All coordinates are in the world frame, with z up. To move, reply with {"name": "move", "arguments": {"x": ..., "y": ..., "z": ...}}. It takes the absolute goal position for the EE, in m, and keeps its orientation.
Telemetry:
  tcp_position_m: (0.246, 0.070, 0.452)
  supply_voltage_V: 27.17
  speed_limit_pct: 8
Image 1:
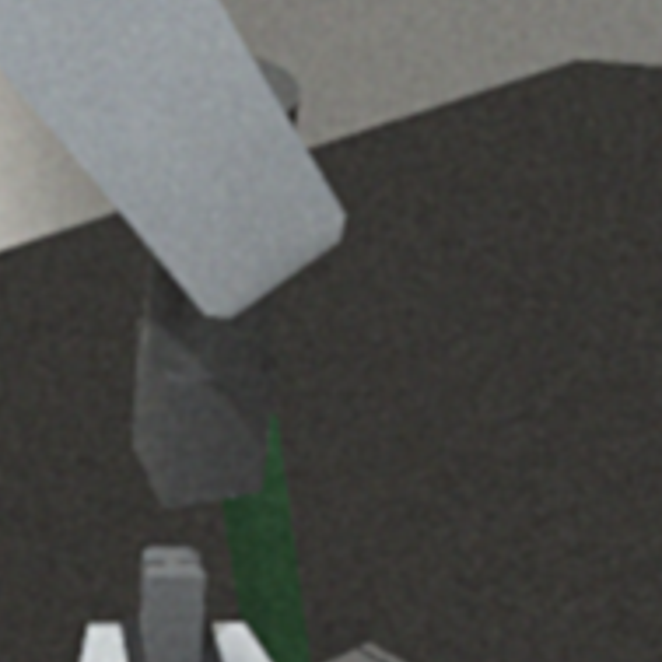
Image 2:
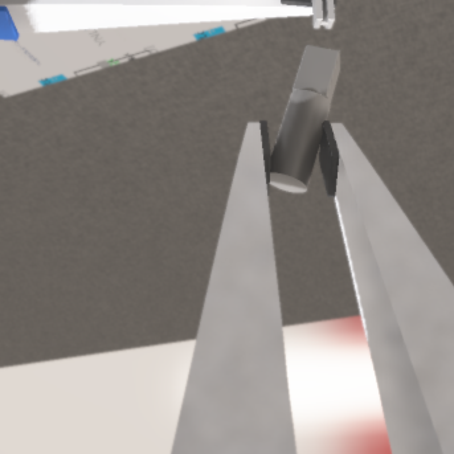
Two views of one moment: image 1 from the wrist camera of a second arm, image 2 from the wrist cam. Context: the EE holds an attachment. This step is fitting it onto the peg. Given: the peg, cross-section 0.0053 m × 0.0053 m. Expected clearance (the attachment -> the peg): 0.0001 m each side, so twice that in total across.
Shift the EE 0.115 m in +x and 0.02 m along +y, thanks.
{"name": "move", "arguments": {"x": 0.361, "y": 0.090, "z": 0.452}}
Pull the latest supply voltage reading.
27.17 V
